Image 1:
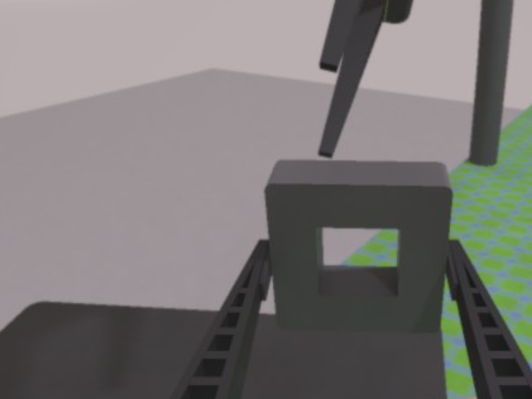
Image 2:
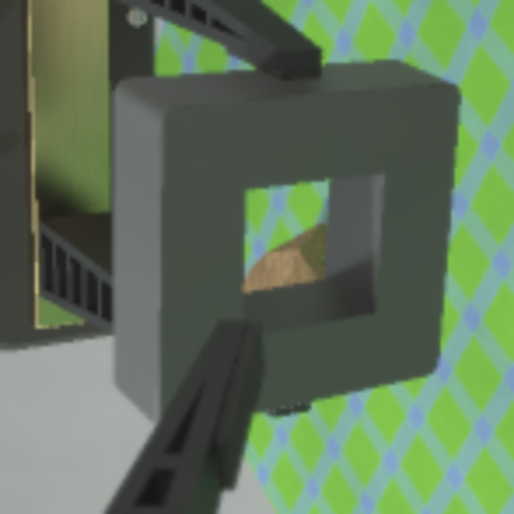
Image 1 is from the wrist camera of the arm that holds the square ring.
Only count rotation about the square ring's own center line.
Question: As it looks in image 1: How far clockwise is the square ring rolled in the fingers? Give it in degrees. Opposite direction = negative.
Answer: 0
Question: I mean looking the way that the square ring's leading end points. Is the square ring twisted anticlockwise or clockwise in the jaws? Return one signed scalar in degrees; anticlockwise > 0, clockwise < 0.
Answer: 0
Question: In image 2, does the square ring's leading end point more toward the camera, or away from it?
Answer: Toward
